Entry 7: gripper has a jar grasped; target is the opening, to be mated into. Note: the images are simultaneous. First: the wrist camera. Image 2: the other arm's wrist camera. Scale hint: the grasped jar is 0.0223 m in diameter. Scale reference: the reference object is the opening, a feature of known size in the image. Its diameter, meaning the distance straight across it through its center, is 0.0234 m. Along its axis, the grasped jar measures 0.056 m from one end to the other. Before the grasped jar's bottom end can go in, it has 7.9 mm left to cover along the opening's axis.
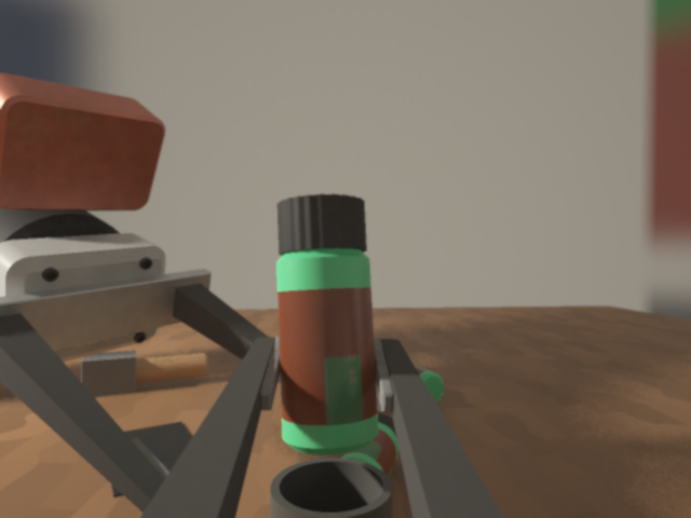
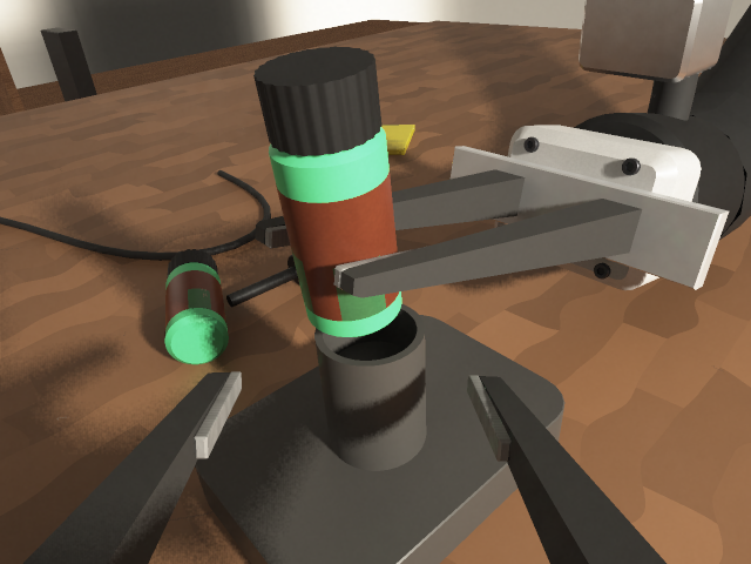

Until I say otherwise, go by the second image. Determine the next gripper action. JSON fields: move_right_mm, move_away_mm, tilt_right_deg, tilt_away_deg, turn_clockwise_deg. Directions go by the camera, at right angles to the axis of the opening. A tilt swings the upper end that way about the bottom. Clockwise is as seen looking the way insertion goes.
{"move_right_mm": 3.1, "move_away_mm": 2.5, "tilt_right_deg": 3, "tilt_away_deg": 6, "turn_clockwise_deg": 0}
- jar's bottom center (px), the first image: (331, 442)
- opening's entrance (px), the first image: (331, 484)
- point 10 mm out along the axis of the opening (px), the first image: (331, 440)
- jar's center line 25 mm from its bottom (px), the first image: (326, 333)
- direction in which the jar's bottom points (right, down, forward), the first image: [0.05, 1.00, -0.08]
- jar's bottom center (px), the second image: (355, 310)
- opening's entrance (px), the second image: (369, 329)
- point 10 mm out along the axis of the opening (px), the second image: (366, 296)
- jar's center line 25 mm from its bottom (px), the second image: (340, 219)
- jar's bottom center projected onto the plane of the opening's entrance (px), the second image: (357, 337)
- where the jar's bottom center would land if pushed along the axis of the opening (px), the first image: (331, 475)

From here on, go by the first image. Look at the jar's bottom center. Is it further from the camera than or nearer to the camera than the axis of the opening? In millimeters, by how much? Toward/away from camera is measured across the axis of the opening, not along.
further, 4 mm

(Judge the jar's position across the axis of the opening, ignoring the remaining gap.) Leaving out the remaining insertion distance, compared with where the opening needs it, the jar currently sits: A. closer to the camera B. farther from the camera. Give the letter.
B
